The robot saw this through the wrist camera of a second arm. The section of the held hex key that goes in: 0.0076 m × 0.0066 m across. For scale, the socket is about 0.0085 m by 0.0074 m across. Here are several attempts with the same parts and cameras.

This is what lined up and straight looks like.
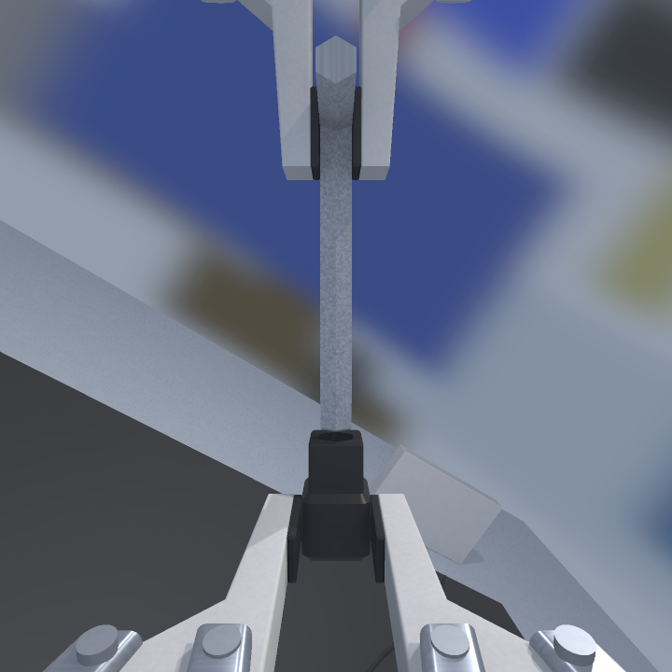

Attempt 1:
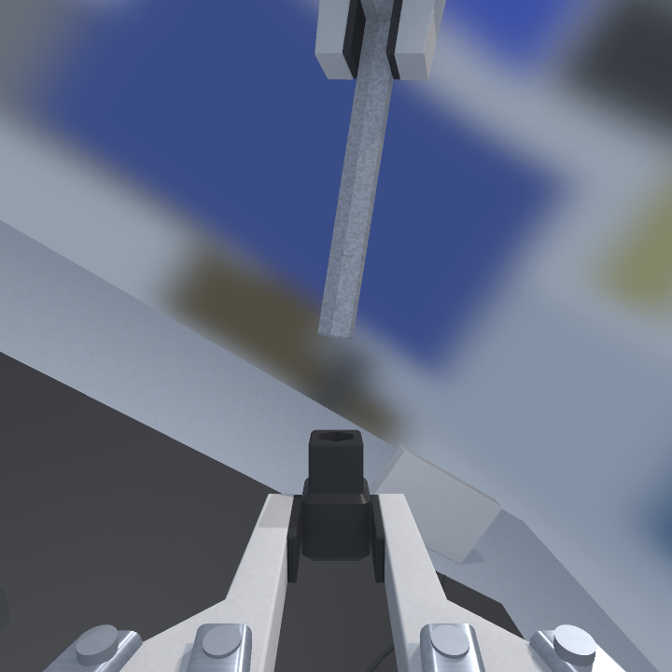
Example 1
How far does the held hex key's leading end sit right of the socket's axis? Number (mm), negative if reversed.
-0.2

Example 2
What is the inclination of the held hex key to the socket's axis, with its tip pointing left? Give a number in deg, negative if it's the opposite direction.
9

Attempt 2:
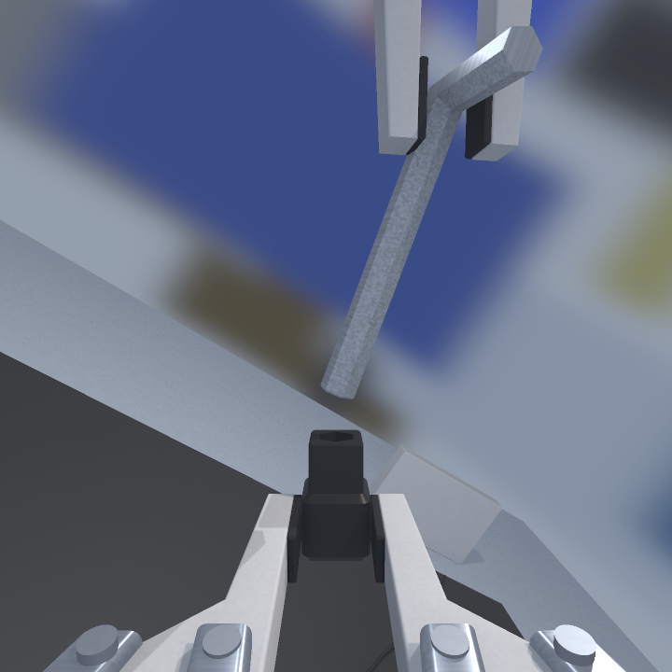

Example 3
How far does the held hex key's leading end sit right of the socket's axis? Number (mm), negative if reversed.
0.1

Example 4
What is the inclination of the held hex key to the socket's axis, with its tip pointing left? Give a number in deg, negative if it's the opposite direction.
21

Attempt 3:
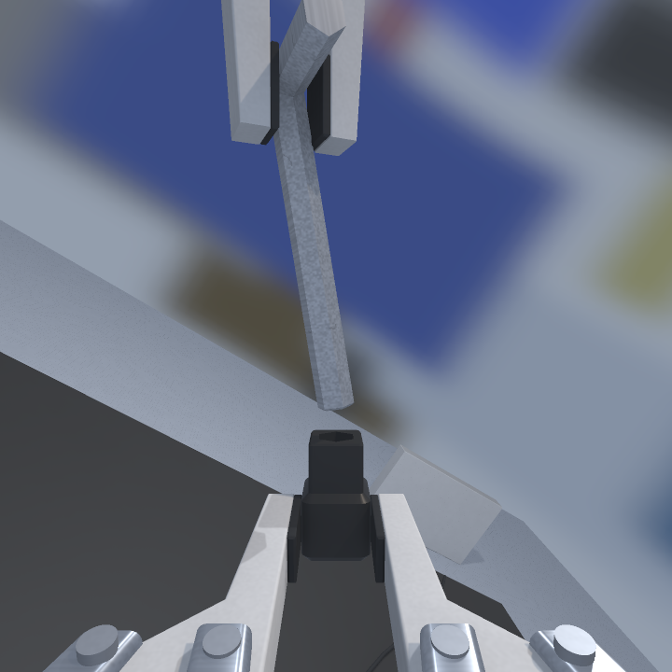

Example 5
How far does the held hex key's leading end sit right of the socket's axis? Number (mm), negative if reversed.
0.1

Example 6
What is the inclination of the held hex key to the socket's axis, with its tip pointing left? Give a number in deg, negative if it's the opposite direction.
-9

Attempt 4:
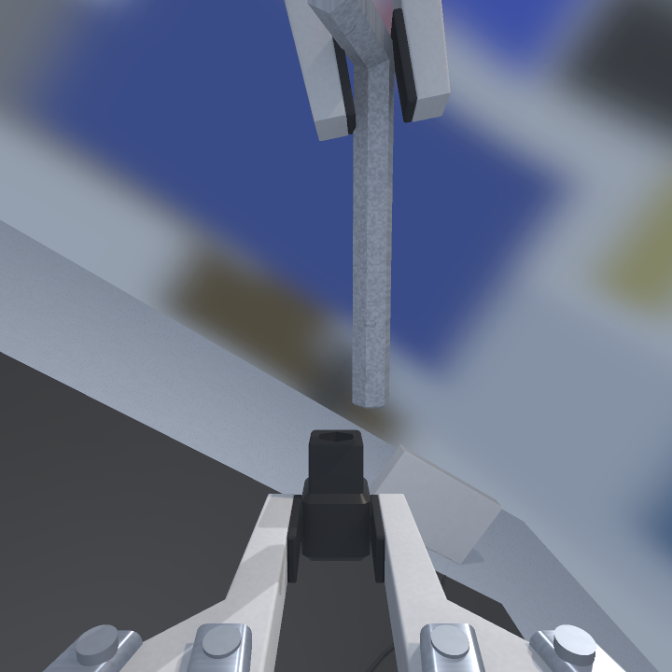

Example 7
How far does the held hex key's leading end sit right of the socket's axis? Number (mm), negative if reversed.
7.2

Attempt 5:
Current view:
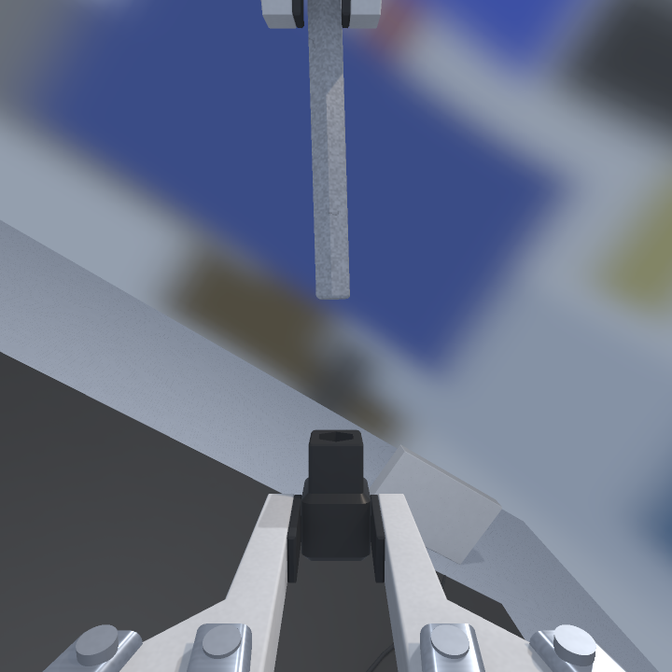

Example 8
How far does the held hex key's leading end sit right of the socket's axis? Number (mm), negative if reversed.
-0.5

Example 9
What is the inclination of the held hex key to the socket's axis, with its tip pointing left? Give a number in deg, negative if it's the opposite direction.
-2

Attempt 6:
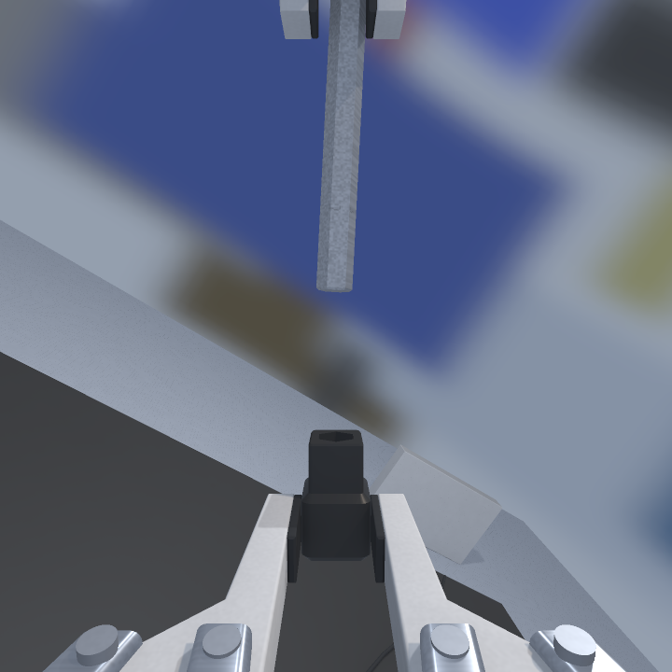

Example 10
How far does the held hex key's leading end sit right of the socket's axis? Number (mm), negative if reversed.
-0.4

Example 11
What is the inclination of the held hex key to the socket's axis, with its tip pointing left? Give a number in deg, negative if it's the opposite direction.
3

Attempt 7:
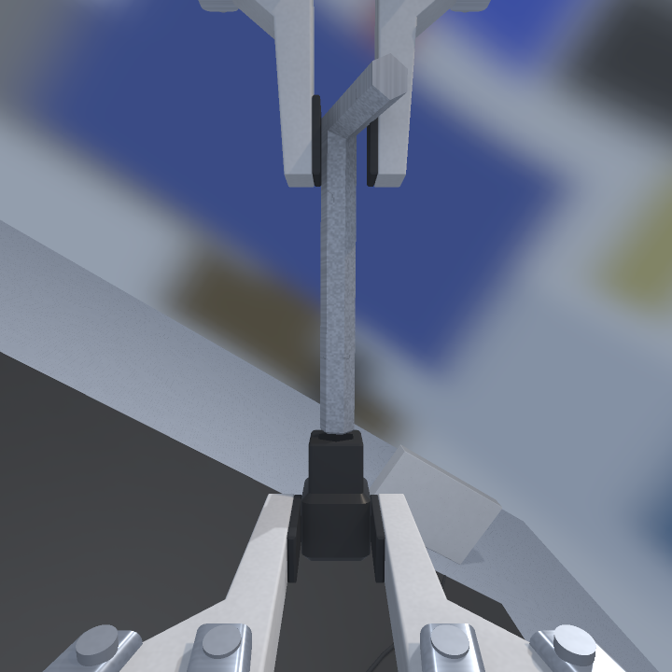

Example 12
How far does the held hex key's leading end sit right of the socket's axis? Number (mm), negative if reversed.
0.2

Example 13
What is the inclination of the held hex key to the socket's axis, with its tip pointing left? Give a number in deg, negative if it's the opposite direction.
0
